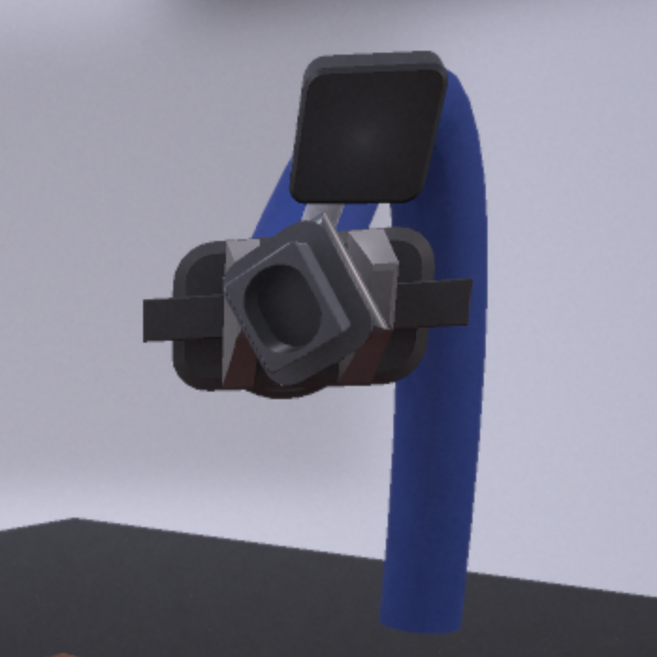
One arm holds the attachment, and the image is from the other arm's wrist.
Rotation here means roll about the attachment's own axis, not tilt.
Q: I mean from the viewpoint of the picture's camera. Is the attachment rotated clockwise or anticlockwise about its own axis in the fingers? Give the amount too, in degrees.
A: 30° anticlockwise

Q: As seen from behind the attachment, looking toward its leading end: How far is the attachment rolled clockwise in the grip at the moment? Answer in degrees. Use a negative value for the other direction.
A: 30

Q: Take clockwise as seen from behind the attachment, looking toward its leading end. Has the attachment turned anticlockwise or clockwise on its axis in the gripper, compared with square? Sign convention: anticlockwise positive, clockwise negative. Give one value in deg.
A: -30
